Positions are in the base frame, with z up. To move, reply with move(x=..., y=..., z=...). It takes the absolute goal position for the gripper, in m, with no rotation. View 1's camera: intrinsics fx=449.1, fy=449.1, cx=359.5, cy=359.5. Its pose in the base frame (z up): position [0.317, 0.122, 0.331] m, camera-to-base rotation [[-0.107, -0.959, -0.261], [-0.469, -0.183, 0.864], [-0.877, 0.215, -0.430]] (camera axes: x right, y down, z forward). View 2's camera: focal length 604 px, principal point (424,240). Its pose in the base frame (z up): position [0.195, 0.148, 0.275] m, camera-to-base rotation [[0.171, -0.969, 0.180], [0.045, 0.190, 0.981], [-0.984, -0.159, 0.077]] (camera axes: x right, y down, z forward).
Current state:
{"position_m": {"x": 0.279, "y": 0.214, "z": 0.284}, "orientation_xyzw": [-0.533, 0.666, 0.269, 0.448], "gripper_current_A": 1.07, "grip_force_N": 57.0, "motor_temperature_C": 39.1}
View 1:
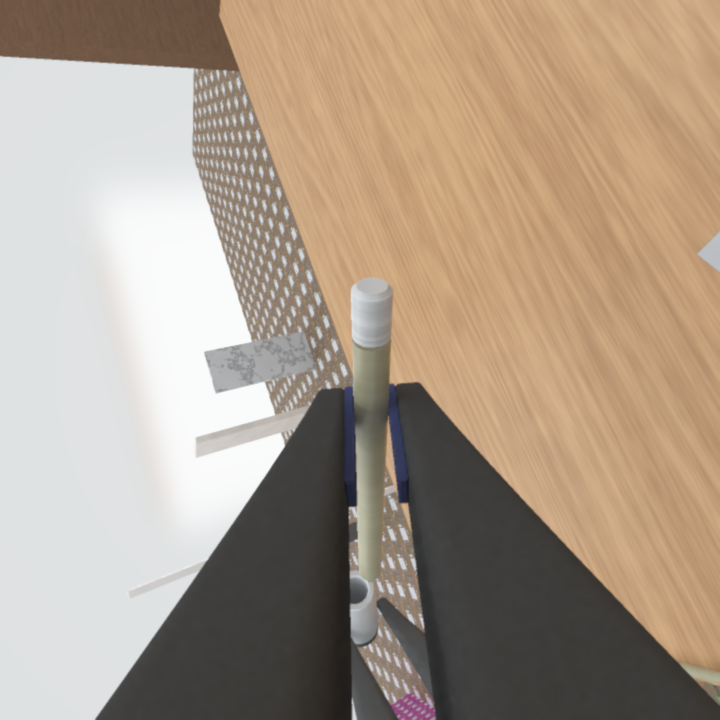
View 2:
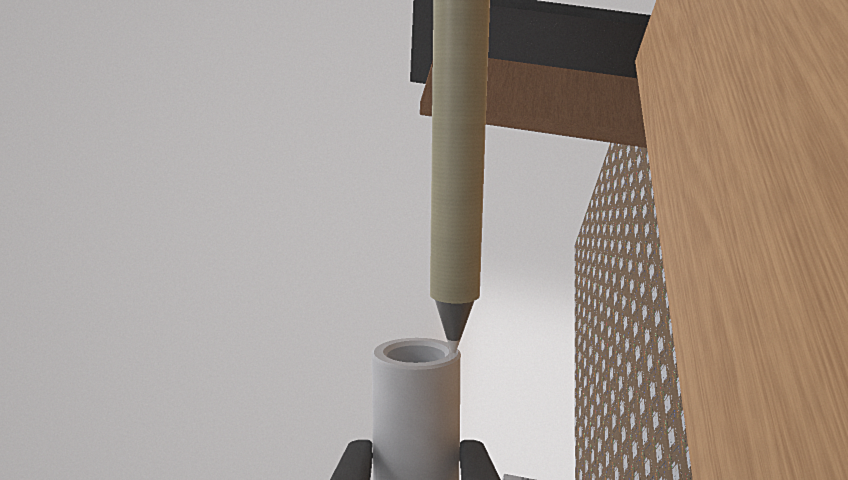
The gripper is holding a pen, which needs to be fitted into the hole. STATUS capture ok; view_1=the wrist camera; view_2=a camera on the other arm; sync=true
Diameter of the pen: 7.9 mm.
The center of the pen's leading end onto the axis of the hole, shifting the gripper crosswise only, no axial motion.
move(x=0.278, y=0.215, z=0.290)
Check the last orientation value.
[-0.533, 0.666, 0.269, 0.448]
